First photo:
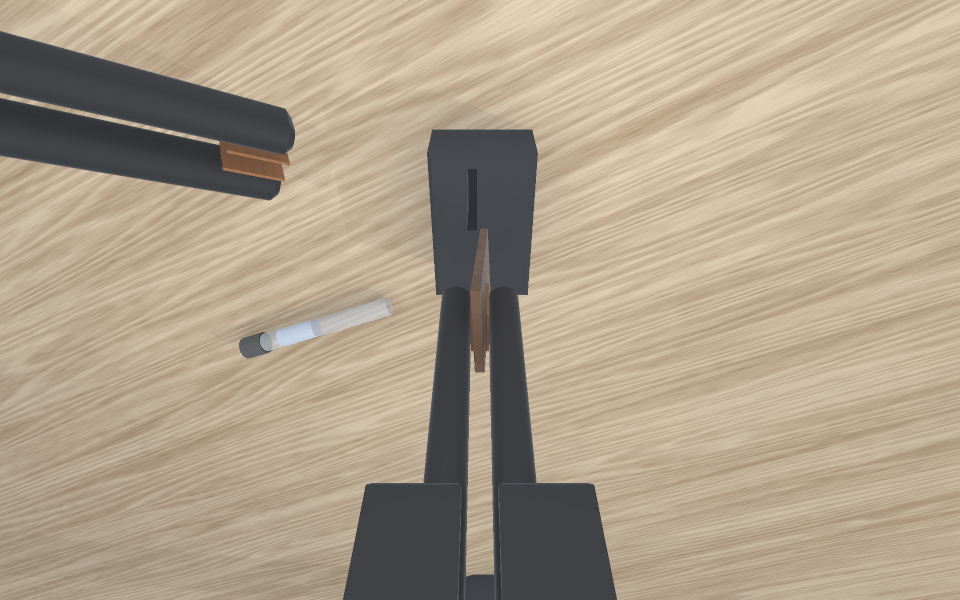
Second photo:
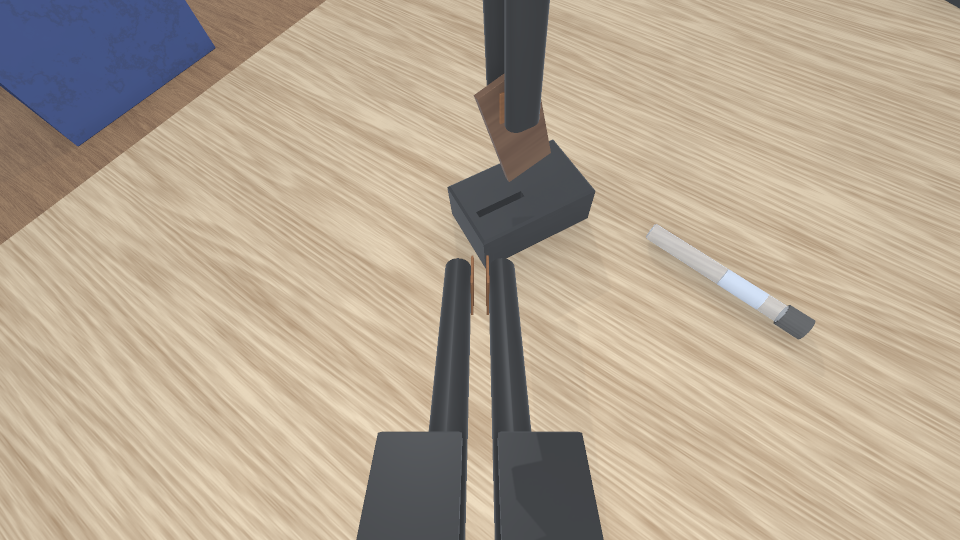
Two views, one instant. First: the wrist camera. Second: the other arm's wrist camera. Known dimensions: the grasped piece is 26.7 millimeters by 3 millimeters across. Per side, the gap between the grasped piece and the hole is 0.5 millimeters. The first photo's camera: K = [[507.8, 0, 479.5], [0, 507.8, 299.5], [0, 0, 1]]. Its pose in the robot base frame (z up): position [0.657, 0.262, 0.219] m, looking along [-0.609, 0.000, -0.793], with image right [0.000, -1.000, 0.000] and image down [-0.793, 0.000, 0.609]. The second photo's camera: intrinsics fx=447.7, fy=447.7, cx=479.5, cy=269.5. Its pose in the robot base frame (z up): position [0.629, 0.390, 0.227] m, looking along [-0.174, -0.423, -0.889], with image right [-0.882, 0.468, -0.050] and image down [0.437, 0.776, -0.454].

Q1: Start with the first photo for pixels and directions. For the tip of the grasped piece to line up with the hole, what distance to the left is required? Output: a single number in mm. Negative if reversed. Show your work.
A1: Leading end at [485, 259], hole at [471, 200]
Gap along the axis ≈ 13.5 mm
Pushed straight in, it lands at [485, 242]
Its miss has a component of 13.4 px to the right
Scale that way ≈ 2.36 px/mm
Offset = 13.4 / 2.36 = 5.7 mm
=> 5.7
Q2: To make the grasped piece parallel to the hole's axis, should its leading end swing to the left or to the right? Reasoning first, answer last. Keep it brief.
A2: Leading end at [485, 259]
50 mm back along its center line: [480, 309]
If it were straight, that would be at [486, 341]
The difference has a component of 7.0 px to the left
At about 3.03 px/mm, that's 7.0 / 3.03 = 2.3 mm
Its back end leans asin(2.3 / 50) = 3° that way, so its leading end points to the right
=> Left
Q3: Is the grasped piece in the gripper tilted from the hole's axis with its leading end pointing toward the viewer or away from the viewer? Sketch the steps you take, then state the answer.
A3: Leading end at [485, 259]
50 mm back along its center line: [480, 309]
If it were straight, that would be at [486, 341]
The difference has a component of 28.4 px toward the viewer
At about 2.31 px/mm, that's 28.4 / 2.31 = 12.3 mm
Its back end leans asin(12.3 / 50) = 14° that way, so its leading end points away from the viewer
=> Away
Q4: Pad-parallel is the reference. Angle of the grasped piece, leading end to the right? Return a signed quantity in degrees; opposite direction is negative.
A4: 3
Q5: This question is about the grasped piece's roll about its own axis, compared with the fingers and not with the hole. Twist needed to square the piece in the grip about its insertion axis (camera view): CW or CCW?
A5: CW
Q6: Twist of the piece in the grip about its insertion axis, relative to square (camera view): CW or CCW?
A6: CCW
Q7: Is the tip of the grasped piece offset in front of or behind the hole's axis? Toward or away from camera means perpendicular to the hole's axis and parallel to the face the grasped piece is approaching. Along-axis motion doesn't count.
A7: Behind
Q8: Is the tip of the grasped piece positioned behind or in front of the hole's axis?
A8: Behind
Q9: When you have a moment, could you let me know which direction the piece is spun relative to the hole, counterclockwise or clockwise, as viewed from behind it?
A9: Counterclockwise
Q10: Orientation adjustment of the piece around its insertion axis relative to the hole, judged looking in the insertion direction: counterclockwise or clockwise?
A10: clockwise
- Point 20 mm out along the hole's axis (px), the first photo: [471, 224]
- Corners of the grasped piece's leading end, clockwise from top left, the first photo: [480, 228], [487, 228], [490, 289], [483, 289]
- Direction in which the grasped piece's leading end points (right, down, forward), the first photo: [0.04, -0.39, 0.92]
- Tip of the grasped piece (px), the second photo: [528, 165]
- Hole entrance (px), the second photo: [500, 204]
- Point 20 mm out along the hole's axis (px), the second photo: [500, 180]
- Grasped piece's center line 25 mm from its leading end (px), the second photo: [520, 138]
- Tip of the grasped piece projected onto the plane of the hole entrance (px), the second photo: [527, 181]
